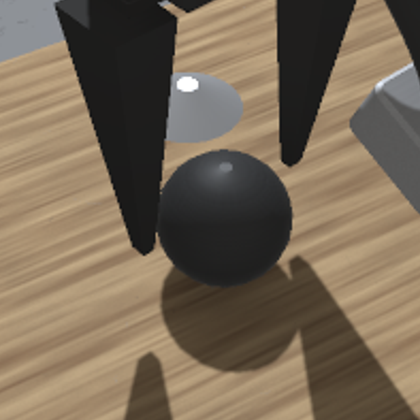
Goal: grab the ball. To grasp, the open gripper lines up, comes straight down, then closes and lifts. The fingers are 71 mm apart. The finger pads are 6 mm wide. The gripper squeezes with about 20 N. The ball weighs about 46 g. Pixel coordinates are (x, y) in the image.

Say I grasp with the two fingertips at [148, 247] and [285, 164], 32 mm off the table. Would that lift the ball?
Yes
